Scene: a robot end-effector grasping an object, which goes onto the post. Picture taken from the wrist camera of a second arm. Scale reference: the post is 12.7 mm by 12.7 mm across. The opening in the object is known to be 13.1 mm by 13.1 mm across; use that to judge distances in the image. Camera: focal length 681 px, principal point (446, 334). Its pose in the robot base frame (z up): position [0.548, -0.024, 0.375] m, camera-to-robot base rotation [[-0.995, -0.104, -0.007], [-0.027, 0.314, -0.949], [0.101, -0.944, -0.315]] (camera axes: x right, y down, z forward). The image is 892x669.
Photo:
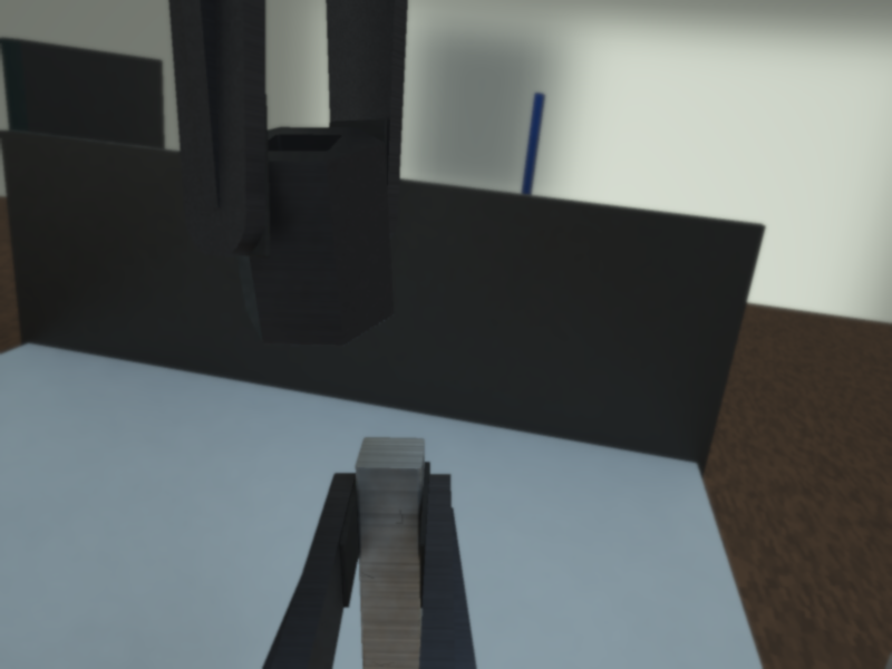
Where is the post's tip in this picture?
(391, 452)
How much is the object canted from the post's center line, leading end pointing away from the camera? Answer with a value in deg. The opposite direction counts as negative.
10.2
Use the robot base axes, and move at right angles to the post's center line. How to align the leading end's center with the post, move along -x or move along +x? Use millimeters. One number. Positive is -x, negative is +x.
16.1
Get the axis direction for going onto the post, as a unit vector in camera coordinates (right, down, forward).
[-0.01, 0.95, 0.31]
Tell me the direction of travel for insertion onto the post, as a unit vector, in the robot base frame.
[-0.09, 0.00, -1.00]
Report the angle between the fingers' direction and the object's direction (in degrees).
18.2°
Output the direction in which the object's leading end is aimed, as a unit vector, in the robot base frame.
[-0.11, -0.18, -0.98]
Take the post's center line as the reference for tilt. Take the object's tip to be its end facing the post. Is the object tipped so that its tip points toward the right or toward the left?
Its tip points toward the right.
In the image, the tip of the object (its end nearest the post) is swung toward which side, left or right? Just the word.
right
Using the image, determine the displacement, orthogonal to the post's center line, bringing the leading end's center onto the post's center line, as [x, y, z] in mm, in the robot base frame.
[-16.1, 14.8, 1.5]
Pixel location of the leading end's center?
(319, 313)
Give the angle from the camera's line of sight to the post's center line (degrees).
62.1°
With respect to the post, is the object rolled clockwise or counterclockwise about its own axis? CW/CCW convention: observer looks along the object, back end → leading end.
Clockwise
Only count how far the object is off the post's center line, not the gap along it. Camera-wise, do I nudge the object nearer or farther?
nearer
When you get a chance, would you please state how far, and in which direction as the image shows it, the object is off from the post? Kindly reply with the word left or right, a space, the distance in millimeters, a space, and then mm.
left 13.5 mm
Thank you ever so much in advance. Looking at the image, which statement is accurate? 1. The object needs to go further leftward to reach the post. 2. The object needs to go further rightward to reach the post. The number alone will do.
2
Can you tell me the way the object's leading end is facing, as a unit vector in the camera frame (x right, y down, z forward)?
[0.01, 0.88, 0.48]
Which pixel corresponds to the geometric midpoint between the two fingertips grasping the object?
(304, 250)
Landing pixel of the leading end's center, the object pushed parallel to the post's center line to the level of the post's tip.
(324, 418)
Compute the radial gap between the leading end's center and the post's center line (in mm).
21.9 mm
